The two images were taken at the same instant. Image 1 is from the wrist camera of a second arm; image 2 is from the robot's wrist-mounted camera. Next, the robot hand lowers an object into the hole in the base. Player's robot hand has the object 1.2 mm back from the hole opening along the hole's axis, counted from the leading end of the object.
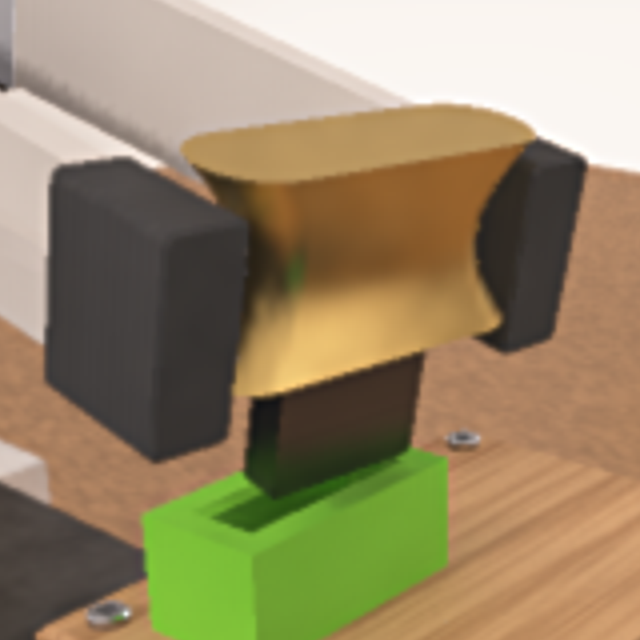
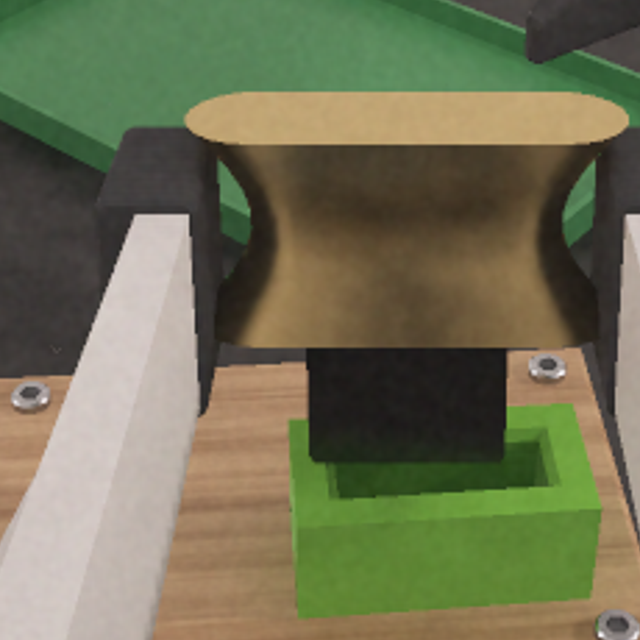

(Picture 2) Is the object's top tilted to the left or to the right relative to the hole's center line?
left
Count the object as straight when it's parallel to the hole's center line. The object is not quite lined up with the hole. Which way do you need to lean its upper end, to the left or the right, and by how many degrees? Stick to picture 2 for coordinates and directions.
To the right, 2°
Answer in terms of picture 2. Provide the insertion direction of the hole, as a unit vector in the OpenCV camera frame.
[-0.02, 0.82, 0.57]
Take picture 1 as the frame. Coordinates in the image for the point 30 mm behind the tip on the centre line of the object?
(361, 213)
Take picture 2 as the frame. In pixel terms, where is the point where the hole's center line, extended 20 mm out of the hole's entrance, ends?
(447, 316)
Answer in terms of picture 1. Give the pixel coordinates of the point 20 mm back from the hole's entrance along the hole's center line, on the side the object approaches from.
(294, 310)
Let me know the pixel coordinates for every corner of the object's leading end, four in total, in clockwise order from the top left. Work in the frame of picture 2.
(316, 438), (497, 438), (499, 463), (314, 463)
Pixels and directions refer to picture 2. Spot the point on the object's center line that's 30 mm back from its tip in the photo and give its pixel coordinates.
(407, 192)
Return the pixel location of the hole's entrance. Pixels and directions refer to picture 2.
(440, 462)
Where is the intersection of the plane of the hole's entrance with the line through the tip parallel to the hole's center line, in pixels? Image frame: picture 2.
(406, 459)
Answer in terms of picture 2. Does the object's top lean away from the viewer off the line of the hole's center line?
yes
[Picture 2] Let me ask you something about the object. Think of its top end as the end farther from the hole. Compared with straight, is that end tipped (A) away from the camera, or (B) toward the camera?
A
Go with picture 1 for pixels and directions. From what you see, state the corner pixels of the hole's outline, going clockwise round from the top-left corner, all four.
(204, 510), (346, 446), (391, 460), (251, 528)
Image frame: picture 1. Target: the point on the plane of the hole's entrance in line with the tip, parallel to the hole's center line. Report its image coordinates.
(329, 476)
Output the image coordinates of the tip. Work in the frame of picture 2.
(407, 450)
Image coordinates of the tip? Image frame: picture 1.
(328, 466)
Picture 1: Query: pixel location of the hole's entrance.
(301, 484)
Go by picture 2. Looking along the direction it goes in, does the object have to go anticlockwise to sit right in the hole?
Yes
